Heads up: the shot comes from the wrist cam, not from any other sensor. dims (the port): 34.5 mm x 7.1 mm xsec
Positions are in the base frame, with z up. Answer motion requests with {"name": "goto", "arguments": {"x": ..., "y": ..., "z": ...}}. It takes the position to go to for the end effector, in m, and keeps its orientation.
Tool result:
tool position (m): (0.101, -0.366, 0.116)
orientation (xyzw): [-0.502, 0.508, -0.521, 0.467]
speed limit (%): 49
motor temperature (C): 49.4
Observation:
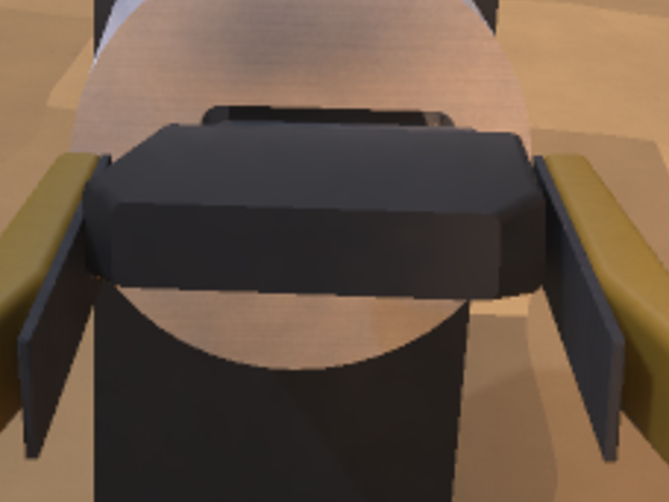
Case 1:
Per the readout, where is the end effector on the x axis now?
0.101
